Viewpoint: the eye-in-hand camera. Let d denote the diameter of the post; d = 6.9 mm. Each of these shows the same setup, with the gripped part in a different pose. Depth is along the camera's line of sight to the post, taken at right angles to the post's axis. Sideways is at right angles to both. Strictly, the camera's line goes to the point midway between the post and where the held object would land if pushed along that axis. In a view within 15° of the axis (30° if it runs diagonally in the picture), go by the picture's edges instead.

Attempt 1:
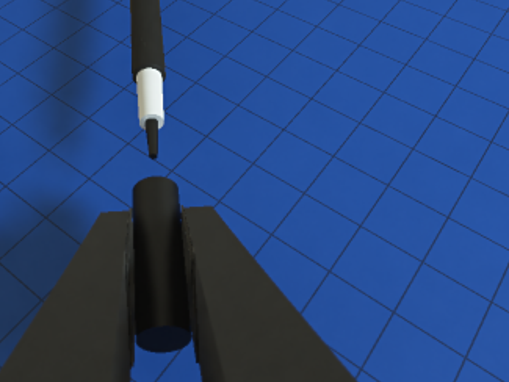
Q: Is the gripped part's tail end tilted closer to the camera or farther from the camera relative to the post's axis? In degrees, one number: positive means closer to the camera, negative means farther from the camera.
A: 0
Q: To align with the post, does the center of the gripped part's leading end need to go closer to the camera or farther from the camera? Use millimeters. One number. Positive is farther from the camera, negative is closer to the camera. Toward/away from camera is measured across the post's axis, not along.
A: 0.0
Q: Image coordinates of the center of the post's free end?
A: x=153, y=156
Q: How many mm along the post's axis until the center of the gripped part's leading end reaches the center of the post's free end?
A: 9.9 mm

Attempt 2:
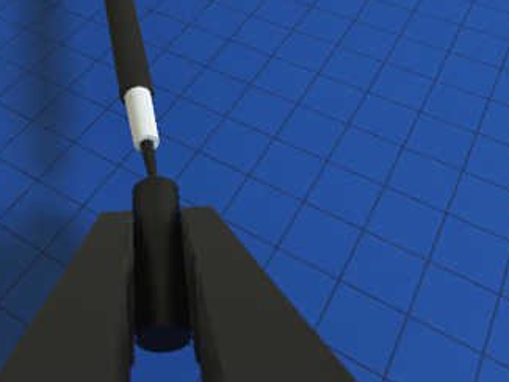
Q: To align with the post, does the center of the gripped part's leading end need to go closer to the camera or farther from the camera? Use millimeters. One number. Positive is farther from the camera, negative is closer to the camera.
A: 0.1
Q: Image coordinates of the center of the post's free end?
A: x=153, y=179
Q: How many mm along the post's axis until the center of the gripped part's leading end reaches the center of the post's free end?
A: 3.1 mm

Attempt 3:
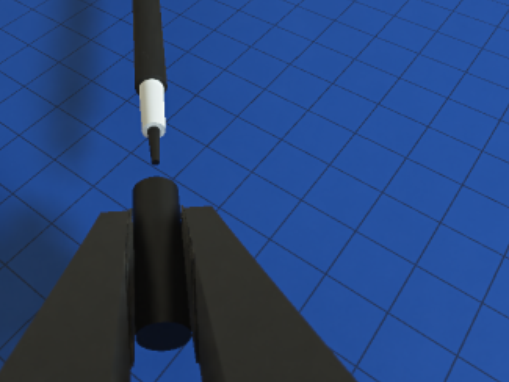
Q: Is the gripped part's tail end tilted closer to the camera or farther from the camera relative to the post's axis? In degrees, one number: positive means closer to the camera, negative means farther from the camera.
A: 0
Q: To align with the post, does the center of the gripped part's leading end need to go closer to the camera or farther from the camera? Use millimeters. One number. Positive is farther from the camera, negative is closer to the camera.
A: 5.4
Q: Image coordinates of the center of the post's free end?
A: x=155, y=162
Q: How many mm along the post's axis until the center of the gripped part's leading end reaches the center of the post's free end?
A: 13.3 mm

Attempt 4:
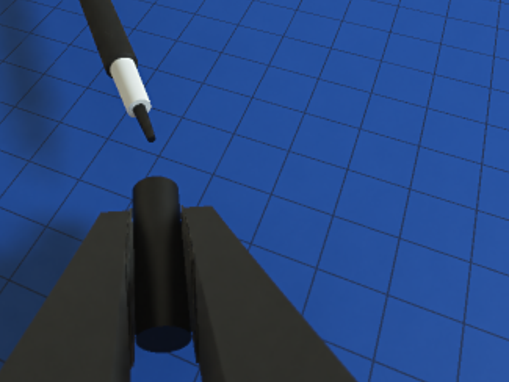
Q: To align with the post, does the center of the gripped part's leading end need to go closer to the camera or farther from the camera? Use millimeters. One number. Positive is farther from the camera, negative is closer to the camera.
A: -2.6
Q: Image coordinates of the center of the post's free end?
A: x=151, y=139
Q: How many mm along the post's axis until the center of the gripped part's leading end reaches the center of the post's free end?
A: 12.1 mm

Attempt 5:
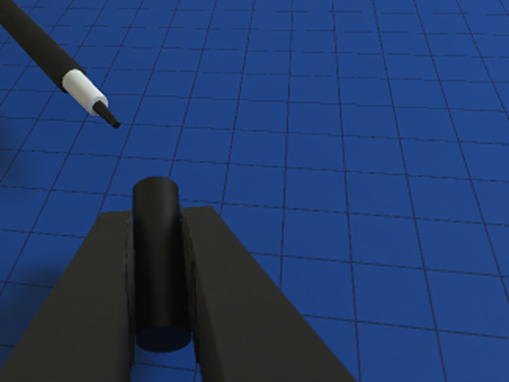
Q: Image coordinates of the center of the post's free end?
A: x=116, y=125
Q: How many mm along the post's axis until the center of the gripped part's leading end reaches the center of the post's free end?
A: 27.4 mm

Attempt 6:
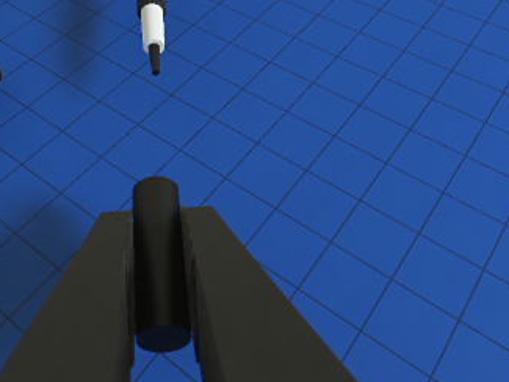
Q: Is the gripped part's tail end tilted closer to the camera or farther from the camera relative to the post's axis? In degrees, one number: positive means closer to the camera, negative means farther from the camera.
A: 0
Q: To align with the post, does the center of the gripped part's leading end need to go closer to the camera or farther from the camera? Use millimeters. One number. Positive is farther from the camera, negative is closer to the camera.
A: 2.3
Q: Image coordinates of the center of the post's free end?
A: x=155, y=73
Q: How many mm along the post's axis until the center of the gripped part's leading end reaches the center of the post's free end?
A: 41.9 mm

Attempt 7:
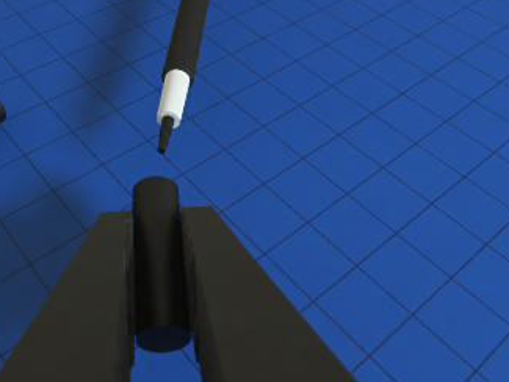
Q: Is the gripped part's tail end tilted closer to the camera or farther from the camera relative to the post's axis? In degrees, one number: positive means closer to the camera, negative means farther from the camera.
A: -1
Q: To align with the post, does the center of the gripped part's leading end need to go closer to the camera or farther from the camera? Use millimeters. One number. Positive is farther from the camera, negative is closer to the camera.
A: 1.8
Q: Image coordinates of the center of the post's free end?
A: x=161, y=151
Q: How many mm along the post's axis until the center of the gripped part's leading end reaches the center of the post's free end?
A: 13.8 mm

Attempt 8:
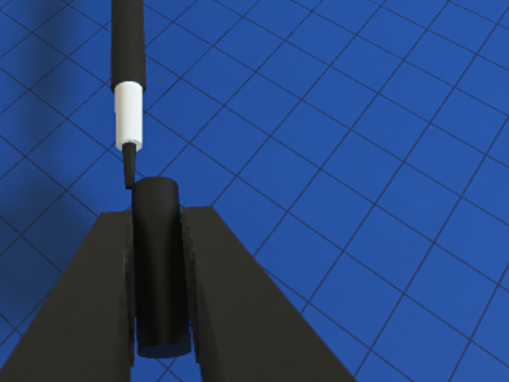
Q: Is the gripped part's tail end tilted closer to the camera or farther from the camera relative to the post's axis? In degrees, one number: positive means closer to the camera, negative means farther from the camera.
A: -2
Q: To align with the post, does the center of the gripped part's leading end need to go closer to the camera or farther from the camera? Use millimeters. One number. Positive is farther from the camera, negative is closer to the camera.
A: 2.4
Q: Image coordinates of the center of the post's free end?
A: x=129, y=187
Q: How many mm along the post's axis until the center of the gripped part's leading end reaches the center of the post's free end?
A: 1.2 mm
